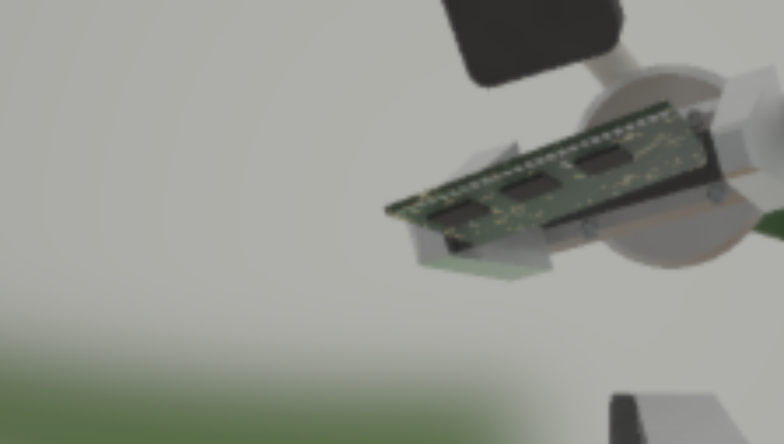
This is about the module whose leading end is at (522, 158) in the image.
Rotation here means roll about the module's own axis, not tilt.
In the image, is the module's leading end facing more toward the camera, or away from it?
toward
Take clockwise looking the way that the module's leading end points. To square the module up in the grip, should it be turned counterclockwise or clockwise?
counterclockwise
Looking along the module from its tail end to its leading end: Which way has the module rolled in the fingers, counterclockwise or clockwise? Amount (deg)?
clockwise, 4 degrees
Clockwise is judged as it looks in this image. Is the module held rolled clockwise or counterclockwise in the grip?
counterclockwise
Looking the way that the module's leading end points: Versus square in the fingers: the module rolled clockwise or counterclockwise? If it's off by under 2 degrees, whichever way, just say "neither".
clockwise
